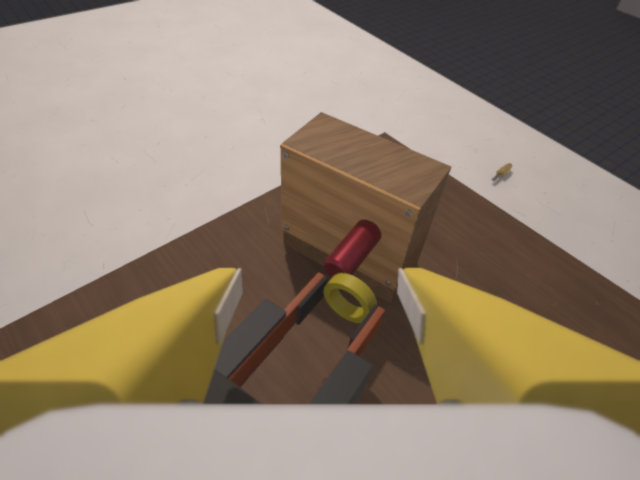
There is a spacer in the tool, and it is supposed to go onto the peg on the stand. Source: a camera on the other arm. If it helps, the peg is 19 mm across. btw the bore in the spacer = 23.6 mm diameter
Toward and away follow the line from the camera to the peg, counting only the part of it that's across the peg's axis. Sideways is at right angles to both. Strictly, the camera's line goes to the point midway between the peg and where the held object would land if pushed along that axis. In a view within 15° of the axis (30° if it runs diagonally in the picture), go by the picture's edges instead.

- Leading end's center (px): (353, 293)
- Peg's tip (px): (334, 272)
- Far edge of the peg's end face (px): (330, 277)
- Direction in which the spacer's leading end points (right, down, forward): [0.56, -0.60, 0.57]
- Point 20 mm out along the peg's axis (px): (316, 294)
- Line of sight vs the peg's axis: 57.1°
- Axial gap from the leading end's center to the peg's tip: 1.4 mm
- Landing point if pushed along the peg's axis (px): (355, 291)

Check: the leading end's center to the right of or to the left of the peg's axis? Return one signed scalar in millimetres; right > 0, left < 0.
17.0

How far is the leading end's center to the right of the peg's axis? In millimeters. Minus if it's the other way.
17.0

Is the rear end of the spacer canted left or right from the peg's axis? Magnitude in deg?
0.5° left

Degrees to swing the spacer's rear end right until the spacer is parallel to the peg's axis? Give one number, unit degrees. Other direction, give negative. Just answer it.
0.5

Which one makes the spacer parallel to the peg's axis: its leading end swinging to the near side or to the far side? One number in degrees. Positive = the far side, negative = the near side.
-0.3
